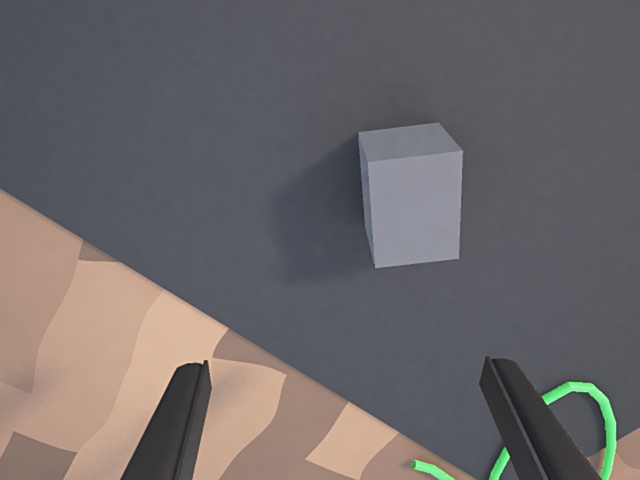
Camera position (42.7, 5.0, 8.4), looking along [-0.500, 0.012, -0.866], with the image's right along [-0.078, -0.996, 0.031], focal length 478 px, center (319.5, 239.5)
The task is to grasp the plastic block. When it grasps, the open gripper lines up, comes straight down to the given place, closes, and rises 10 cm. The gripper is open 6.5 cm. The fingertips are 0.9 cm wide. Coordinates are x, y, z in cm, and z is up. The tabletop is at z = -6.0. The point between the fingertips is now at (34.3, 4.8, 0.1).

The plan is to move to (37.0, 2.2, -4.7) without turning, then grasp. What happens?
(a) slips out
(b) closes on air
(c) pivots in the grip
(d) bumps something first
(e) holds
e

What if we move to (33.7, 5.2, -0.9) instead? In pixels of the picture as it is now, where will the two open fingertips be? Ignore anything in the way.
(203, 362) and (450, 359)

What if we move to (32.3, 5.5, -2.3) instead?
(210, 364) and (425, 361)
